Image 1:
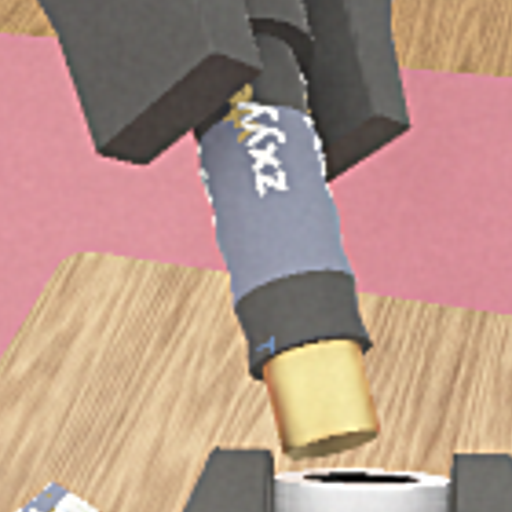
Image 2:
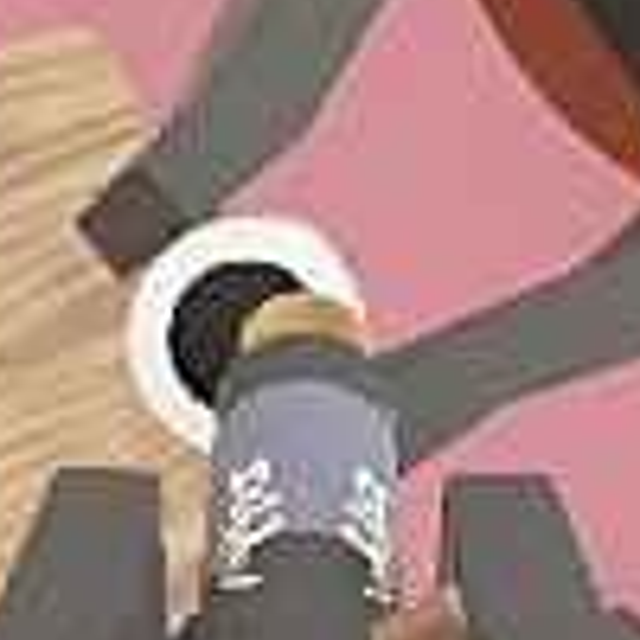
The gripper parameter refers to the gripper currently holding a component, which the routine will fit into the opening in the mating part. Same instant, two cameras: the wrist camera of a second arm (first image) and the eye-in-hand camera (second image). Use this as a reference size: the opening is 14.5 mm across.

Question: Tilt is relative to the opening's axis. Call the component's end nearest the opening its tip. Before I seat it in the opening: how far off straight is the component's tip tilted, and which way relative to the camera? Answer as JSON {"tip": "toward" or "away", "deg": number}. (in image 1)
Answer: {"tip": "toward", "deg": 15}
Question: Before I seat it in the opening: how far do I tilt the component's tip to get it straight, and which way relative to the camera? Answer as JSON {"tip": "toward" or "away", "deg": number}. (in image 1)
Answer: {"tip": "away", "deg": 15}
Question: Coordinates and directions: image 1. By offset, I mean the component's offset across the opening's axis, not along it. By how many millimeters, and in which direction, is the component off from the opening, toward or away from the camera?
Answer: 4 mm toward the camera
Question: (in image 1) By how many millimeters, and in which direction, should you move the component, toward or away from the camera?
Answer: 4 mm away from the camera
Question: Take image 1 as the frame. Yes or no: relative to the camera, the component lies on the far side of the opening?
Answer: No
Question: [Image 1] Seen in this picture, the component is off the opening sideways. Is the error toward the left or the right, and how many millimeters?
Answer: Toward the left, 4 mm
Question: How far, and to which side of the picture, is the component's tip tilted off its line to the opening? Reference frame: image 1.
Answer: 15° to the right
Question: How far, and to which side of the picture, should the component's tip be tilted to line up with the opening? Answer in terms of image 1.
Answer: 15° to the left
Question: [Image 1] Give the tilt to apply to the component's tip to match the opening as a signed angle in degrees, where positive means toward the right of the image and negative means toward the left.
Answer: -15°
